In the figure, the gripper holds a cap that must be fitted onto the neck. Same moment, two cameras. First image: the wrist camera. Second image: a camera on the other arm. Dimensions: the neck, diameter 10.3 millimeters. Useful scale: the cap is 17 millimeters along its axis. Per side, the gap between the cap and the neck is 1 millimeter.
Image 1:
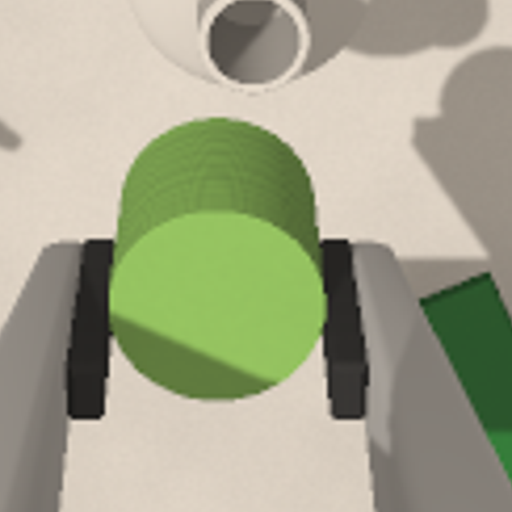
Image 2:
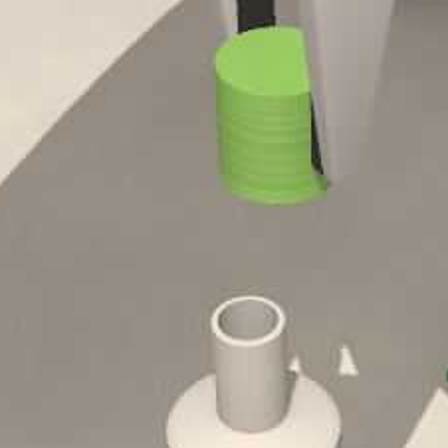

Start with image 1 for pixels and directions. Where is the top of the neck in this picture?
(253, 41)
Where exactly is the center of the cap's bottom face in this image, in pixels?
(217, 206)
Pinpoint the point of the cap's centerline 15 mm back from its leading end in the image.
(216, 297)
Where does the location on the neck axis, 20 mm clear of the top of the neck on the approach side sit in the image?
(258, 126)
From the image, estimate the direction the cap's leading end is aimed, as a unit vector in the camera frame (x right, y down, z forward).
[0.01, -0.44, 0.90]
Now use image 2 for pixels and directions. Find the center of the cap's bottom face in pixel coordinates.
(279, 169)
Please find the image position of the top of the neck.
(248, 319)
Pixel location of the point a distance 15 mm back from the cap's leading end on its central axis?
(277, 71)
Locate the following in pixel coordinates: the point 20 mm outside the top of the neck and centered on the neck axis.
(241, 206)
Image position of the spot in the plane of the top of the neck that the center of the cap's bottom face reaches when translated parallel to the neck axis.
(285, 322)
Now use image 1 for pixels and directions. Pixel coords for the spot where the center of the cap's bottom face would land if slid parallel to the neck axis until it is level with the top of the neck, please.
(217, 83)
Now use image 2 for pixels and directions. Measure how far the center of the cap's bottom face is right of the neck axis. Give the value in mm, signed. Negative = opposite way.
5.1
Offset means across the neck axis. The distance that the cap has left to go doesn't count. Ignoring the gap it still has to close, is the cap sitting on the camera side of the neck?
Yes
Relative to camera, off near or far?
Near
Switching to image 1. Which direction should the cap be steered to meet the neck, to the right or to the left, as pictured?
It should be steered to the right.
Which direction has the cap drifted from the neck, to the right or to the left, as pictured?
It has drifted to the left.
